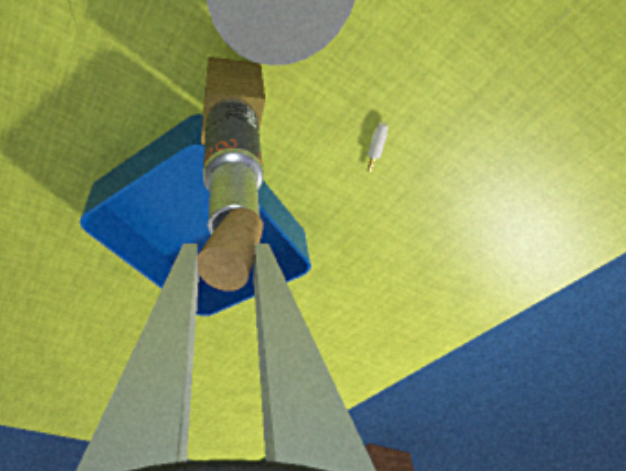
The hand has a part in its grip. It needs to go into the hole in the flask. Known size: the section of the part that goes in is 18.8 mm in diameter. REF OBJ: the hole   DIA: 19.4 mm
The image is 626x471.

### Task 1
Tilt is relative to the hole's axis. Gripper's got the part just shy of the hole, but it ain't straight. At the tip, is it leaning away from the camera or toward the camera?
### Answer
Away
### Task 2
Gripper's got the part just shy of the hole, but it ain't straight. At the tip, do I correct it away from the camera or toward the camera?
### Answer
Toward
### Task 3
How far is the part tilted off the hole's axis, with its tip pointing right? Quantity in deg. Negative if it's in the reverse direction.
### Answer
17.7
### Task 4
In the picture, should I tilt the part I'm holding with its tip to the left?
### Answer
Yes
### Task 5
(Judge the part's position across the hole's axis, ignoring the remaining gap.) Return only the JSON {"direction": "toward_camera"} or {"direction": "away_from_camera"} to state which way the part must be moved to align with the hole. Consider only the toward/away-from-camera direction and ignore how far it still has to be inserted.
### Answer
{"direction": "away_from_camera"}
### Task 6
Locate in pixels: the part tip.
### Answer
[244, 223]
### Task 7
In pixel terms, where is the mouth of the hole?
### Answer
[234, 225]
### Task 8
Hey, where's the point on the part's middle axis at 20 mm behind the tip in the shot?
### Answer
[230, 252]
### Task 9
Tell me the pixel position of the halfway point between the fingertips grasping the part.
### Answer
[225, 256]
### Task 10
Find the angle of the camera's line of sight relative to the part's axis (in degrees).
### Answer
38.2
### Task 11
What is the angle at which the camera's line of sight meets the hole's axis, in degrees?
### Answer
43.2
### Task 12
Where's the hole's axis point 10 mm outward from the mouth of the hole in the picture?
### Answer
[234, 242]
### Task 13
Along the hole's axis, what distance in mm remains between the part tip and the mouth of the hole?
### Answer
8.4 mm
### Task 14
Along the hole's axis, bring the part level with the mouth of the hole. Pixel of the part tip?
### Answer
[244, 209]
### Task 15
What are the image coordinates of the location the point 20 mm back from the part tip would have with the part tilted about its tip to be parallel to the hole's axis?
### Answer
[246, 259]
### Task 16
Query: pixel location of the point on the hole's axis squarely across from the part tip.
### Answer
[234, 239]
